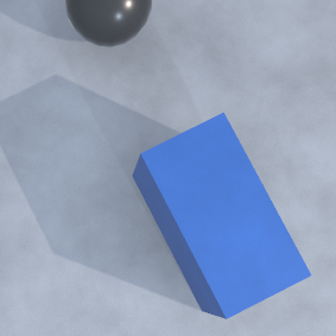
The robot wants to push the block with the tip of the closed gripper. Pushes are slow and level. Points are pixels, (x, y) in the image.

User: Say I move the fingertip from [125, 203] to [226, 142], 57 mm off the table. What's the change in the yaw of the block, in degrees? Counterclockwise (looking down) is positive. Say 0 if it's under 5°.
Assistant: -49

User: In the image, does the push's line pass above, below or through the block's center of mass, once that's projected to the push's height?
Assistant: Above it

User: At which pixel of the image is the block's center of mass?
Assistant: [211, 220]

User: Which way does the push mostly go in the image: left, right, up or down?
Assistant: right
